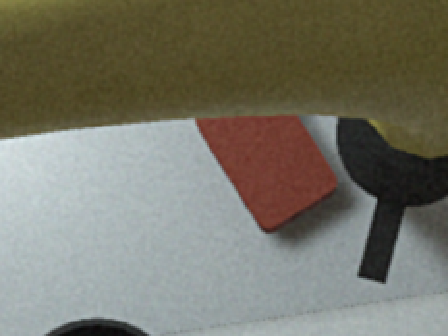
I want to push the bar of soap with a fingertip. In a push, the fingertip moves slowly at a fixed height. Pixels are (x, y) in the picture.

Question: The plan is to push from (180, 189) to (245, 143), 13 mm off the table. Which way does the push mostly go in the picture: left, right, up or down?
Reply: right

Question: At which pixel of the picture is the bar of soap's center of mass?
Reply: (266, 153)

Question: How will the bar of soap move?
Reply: It slides, and turns clockwise by about 25° (seen from above).
